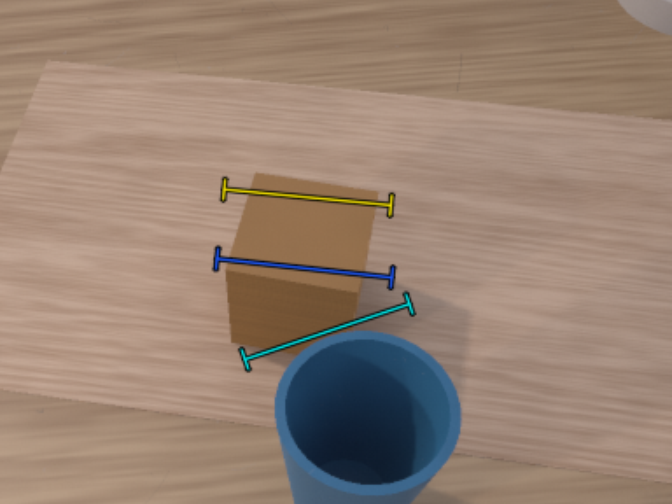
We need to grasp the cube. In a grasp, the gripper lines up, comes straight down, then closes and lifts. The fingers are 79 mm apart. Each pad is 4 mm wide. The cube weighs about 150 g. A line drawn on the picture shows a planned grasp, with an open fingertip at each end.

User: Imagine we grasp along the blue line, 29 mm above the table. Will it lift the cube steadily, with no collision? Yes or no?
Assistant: Yes
